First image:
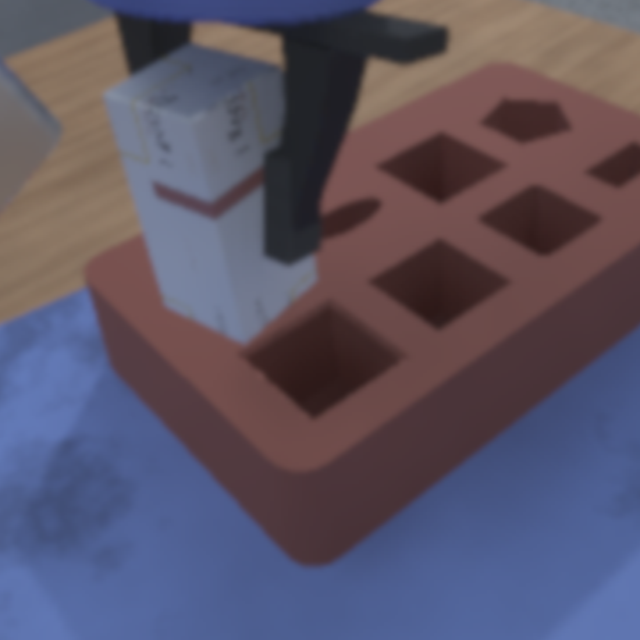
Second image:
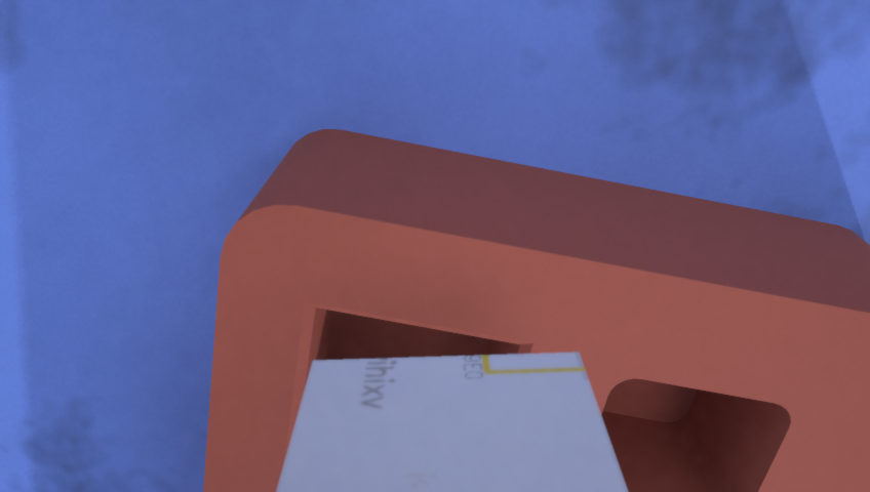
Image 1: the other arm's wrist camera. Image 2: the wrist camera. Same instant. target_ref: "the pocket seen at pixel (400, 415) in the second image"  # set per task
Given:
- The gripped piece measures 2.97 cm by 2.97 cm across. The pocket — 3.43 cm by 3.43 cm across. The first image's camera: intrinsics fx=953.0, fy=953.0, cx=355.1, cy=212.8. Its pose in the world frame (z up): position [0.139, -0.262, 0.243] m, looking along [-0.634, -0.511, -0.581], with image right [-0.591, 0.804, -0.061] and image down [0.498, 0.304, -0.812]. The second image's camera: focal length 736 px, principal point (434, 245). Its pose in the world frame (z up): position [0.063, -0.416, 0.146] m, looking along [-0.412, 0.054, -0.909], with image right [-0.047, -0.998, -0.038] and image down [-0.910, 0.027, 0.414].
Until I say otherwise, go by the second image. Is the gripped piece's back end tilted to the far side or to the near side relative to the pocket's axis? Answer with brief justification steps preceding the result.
If it were straight, the gripped piece would be seen about 41° from end-on
It's seen about 39° from end-on
Its back end leans 41 - 39 = 2° to the near side, so its tip points to the far side
Answer: Near side

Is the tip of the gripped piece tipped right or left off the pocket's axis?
Left

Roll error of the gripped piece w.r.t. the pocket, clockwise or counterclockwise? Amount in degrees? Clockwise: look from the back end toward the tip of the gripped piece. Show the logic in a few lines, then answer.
Across its tip, its midline runs from (331, 462) to (566, 455)
Matched to the pocket, that would run from (332, 442) to (563, 476)
So it's rolled about 13° counterclockwise
Answer: Counterclockwise, 13°

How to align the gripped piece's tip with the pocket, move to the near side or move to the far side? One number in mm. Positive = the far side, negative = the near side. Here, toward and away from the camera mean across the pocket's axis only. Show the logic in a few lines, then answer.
The second image: tip at (449, 459), pocket at (400, 415)
The first image: tip at (242, 294), pocket at (321, 355)
Let g be the gap along the axis, d the offset away from the second image's camera, and s the offset to the right in the second image
s ≈ 7.4 mm
In the second image it looks 4.4 mm out along the axis: 0.61 g + 0.79 d - 0.04 s = 4.4
In the first image it looks -19.7 mm across the axis (right is positive): 0.76 d - 0.65 s = -19.7
Solving: g = 33.1 mm, d = -19.6 mm
Answer: 19.6

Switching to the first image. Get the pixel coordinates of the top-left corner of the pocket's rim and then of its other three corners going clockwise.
(242, 354), (330, 302), (402, 356), (312, 416)

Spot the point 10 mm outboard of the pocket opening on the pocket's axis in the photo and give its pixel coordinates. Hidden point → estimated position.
(319, 330)

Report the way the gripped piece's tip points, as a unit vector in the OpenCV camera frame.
[0.11, 0.81, 0.57]

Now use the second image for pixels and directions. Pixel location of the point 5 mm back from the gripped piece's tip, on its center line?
(450, 488)

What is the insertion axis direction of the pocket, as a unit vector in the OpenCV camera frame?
[0.04, -0.41, 0.91]

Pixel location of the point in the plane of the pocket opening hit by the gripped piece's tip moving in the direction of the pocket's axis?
(453, 320)

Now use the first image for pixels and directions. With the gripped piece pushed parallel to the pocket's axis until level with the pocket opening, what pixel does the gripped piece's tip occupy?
(256, 380)
